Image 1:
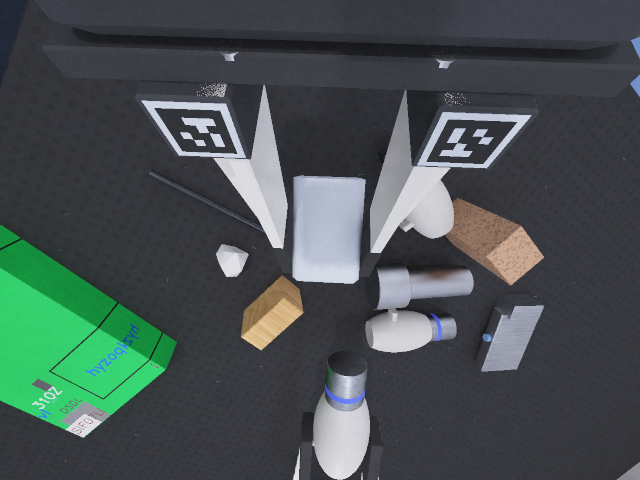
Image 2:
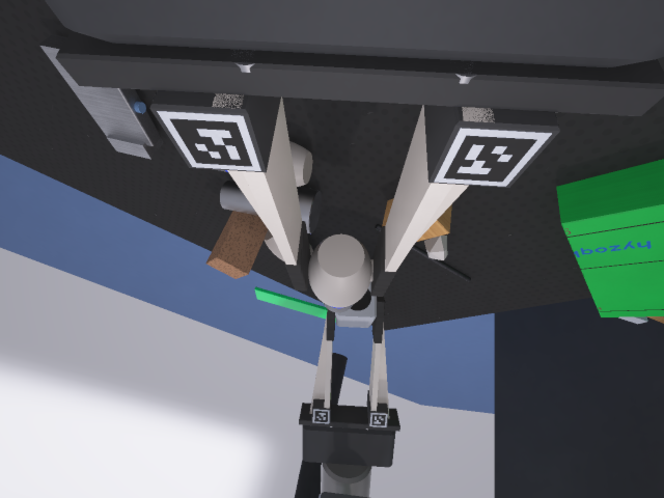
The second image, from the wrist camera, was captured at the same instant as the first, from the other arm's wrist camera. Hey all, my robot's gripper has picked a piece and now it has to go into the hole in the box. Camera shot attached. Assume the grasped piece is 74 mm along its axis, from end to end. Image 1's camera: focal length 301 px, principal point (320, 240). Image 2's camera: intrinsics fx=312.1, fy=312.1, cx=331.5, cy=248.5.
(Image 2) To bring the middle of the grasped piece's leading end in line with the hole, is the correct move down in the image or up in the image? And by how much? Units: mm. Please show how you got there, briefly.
Tip at (338, 296), hole at (357, 296)
Gap along the axis ≈ 49.7 mm
Pushed straight in, it lands at (338, 309)
Its miss has a component of 12.7 px down in the image
Scale that way ≈ 1.19 px/mm
Offset = 12.7 / 1.19 = 10.7 mm
Final answer: Up, 10.7 mm

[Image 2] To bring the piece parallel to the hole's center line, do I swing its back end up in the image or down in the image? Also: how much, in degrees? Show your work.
Tip at (338, 296)
50 mm back along its center line: (340, 272)
If it were straight, that would be at (337, 275)
The difference has a component of 3.6 px up in the image
At about 1.79 px/mm, that's 3.6 / 1.79 = 2.0 mm
Its back end leans asin(2.0 / 50) = 2° that way, so its tip points down in the image
Final answer: Down, 2 degrees
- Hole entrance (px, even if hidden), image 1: (324, 271)
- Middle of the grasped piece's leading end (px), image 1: (347, 362)
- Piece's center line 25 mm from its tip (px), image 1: (343, 398)
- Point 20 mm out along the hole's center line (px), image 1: (322, 304)
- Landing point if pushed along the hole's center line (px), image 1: (352, 280)
